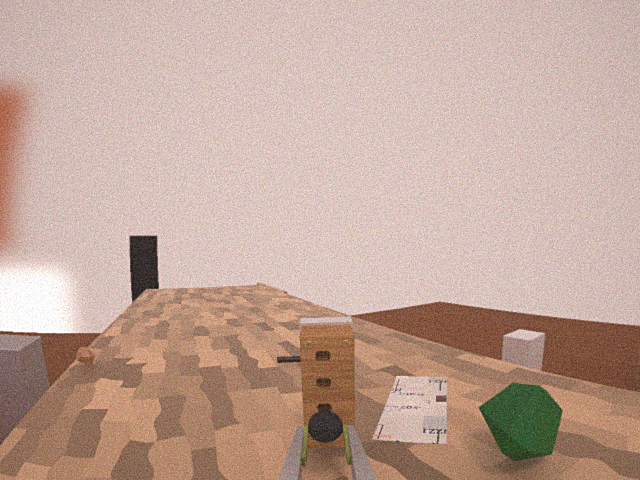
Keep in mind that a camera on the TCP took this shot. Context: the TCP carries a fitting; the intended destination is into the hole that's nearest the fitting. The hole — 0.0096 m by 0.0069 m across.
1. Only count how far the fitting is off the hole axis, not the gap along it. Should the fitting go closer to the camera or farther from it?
Closer
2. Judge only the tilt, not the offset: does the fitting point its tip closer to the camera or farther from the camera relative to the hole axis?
Farther
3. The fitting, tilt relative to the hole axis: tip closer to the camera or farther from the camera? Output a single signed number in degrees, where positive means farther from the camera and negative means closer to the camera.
6
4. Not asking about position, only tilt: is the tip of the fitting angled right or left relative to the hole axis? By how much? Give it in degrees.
Left, 1°
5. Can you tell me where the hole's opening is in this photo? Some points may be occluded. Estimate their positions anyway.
(324, 408)
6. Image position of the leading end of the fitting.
(324, 411)
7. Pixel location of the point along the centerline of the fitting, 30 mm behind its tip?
(325, 429)
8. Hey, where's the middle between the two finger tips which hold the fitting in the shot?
(325, 429)
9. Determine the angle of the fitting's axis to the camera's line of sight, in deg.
22°
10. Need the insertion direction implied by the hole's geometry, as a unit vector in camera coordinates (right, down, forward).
[0.00, 0.03, 1.00]
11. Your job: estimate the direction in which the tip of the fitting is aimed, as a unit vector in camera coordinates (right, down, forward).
[-0.01, 0.13, 0.99]
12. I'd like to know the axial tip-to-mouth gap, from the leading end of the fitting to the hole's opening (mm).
0.3 mm
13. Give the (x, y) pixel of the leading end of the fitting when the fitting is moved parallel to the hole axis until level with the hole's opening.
(324, 411)
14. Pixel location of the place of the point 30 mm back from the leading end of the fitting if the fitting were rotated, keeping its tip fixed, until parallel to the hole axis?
(325, 434)
